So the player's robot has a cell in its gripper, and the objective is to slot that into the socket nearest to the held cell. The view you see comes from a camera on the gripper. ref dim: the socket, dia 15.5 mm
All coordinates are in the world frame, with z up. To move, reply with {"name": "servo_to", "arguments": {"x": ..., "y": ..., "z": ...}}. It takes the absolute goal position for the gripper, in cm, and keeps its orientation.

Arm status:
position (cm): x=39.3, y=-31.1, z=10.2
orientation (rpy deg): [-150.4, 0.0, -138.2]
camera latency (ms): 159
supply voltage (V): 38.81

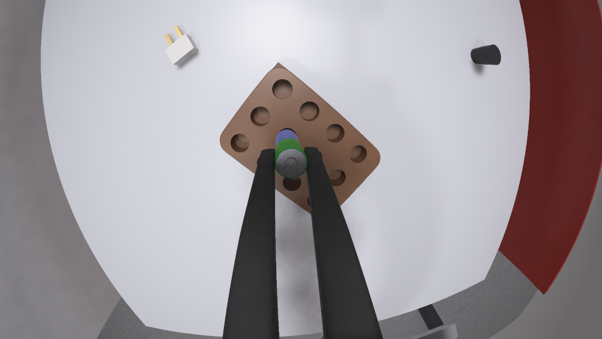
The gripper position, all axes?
x=39.3, y=-31.1, z=10.2
